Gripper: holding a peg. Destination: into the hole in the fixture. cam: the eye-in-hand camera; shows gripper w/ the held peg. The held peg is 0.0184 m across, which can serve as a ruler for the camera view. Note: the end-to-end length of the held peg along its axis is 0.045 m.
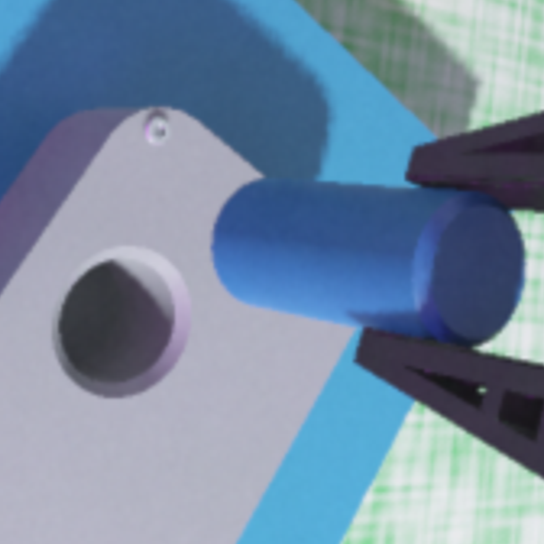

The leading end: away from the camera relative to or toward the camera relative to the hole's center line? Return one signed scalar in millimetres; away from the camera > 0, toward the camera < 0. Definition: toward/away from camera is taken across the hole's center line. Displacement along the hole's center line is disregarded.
9
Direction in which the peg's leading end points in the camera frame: [-0.66, -0.01, 0.75]
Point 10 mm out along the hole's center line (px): x=155, y=330
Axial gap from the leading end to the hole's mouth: 19 mm
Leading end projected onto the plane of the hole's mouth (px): x=196, y=232
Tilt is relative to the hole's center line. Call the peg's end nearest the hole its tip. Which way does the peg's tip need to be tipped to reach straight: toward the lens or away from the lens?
Away from the lens, by 2°.
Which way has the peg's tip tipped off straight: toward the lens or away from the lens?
Toward the lens, by 2°.
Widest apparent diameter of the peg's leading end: 108 px
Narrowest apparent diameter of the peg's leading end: 89 px
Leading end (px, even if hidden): x=261, y=241
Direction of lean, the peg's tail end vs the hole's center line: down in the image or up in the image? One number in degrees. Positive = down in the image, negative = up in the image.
0
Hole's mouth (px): x=124, y=321
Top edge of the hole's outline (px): x=138, y=259
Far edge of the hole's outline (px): x=179, y=331
